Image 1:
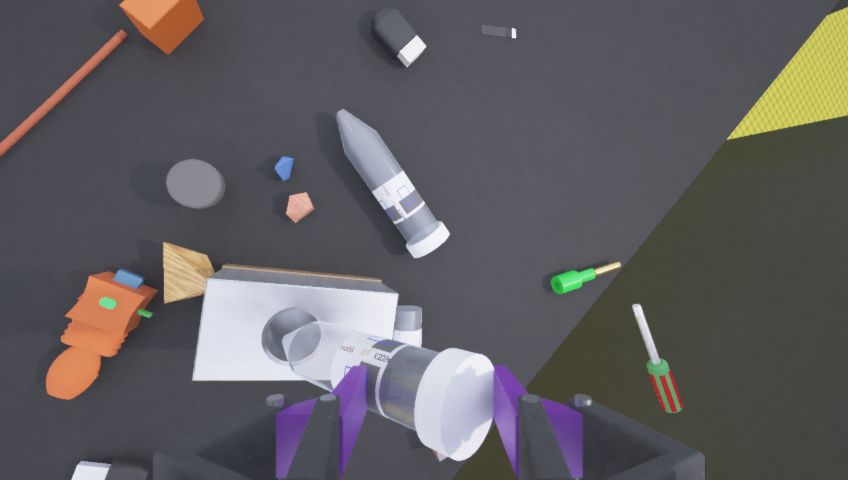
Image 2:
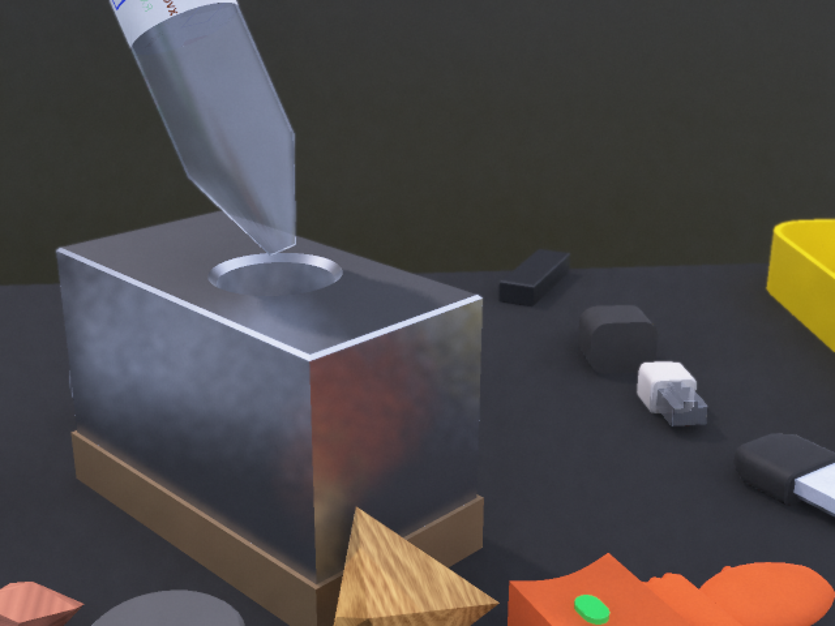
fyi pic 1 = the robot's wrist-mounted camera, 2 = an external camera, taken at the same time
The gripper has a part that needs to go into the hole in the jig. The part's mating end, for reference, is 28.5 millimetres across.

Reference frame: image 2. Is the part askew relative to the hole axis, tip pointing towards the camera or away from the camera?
Towards
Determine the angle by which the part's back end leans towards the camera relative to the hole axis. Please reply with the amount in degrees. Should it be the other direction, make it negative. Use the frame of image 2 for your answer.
-21
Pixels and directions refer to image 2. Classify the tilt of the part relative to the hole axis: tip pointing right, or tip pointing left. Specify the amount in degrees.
Right, 21°
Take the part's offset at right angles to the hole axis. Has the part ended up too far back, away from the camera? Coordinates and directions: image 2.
No
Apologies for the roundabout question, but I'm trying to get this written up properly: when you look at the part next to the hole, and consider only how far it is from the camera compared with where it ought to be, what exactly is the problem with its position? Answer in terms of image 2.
It's too close to the camera
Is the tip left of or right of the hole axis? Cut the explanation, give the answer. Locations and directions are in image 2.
Right
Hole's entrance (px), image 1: [293, 336]
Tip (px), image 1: [288, 340]
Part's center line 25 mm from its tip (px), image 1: [313, 349]
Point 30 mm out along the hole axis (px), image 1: [294, 353]
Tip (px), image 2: [282, 249]
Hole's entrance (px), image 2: [275, 273]
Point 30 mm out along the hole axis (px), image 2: [270, 156]
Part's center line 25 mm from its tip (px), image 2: [242, 157]
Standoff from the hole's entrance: 6.9 mm
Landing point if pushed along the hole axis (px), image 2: [283, 275]
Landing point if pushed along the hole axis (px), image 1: [288, 336]
